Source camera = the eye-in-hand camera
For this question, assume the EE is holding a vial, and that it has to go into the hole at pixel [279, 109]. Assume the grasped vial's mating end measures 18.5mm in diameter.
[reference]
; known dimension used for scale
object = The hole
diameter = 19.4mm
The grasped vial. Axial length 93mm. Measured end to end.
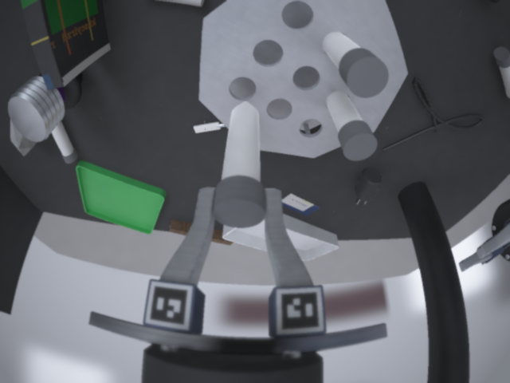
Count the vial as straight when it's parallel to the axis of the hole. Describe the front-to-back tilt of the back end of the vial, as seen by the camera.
Leaning toward the camera
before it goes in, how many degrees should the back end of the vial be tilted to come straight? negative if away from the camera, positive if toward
-2°
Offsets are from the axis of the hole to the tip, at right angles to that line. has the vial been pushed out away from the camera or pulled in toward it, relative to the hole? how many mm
pulled in toward the camera, 8.4 mm
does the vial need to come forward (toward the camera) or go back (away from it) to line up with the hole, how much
back, 8.4 mm
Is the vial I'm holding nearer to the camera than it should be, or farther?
It's nearer than it should be.
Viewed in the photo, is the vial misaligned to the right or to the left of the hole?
Left
